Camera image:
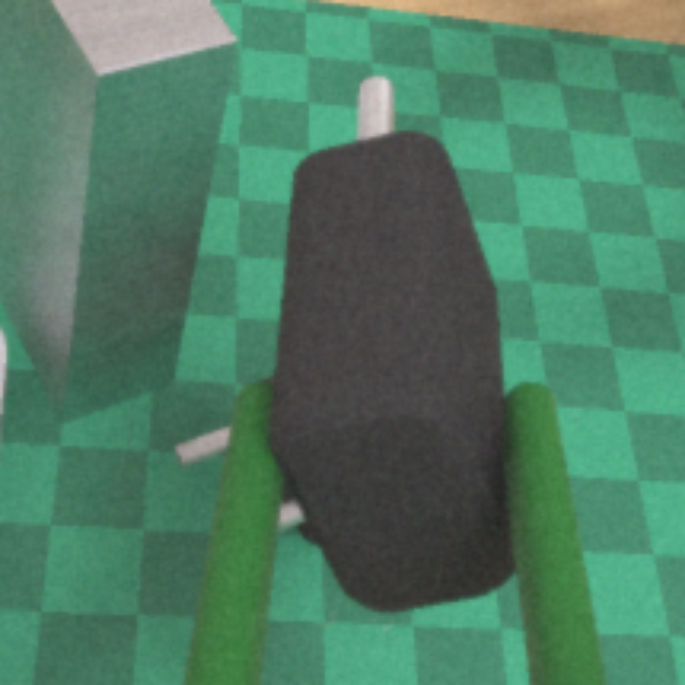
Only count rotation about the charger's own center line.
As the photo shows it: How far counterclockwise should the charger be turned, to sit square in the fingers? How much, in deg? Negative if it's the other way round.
-17

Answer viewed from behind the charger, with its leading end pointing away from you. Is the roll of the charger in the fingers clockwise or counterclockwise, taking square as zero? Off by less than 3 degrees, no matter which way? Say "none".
counterclockwise
